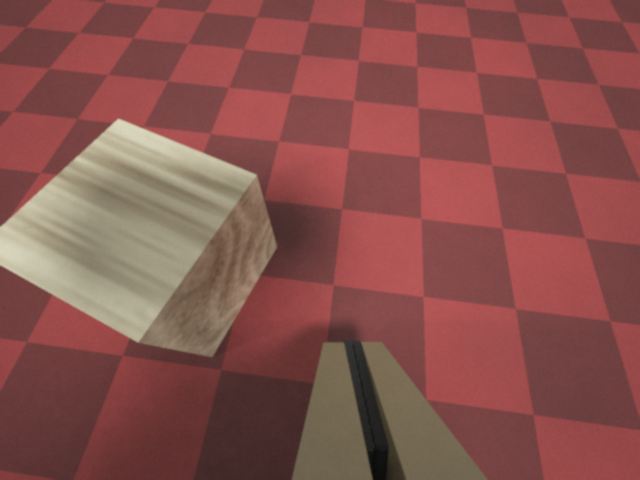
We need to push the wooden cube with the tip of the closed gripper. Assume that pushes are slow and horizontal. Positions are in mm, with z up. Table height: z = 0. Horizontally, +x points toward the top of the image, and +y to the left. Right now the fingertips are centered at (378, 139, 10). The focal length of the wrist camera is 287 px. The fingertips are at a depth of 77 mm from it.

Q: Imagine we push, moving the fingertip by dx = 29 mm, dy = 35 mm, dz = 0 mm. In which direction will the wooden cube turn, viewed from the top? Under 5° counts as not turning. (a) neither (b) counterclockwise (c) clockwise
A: b
